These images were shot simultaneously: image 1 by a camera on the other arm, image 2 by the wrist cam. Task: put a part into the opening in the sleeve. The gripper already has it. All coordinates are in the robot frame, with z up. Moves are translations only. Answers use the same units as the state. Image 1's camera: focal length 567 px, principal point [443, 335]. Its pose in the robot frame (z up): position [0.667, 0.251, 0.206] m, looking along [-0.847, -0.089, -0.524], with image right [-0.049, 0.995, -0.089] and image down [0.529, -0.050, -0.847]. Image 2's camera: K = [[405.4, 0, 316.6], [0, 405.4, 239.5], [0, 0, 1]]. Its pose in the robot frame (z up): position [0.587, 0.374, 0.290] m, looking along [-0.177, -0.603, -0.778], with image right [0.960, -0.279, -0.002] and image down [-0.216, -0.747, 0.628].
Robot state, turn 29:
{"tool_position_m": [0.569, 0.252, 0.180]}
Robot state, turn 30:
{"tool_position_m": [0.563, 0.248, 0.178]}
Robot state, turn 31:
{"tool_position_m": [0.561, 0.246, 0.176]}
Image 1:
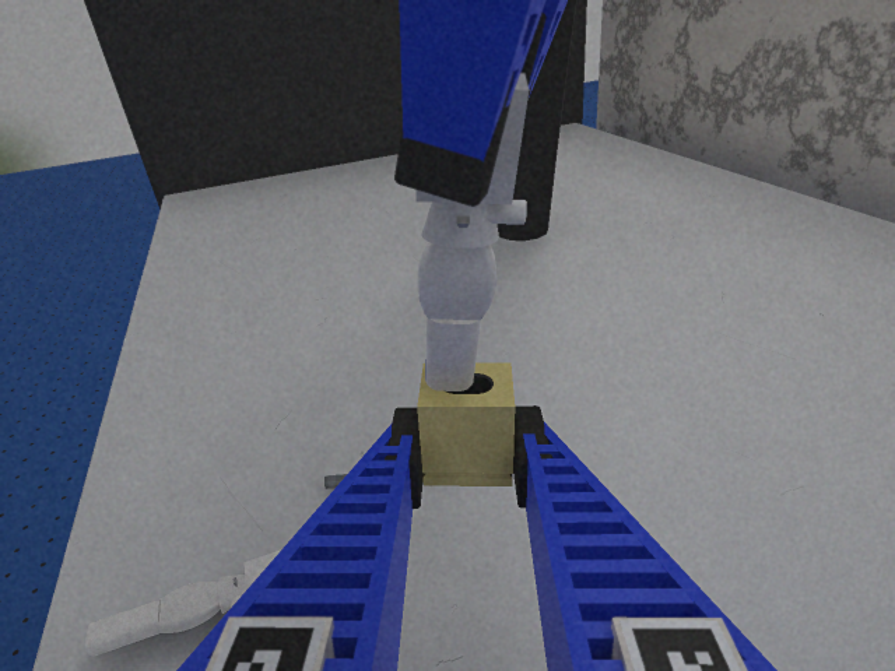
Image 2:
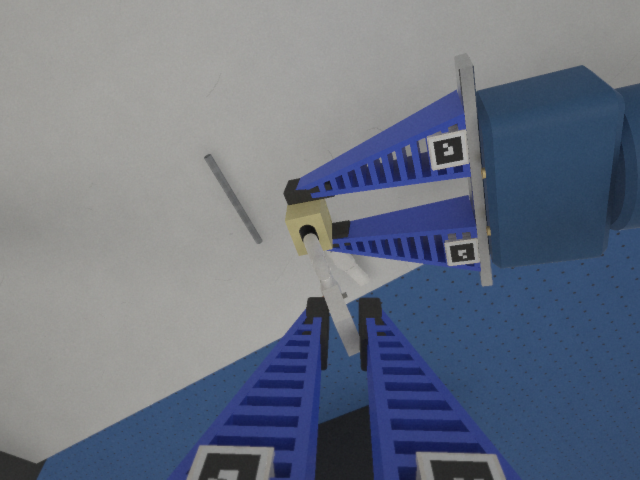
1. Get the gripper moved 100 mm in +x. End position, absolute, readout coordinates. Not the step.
[0.661, 0.246, 0.176]
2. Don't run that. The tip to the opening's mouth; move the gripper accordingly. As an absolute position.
[0.561, 0.251, 0.174]
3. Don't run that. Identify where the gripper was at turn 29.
[0.569, 0.252, 0.180]
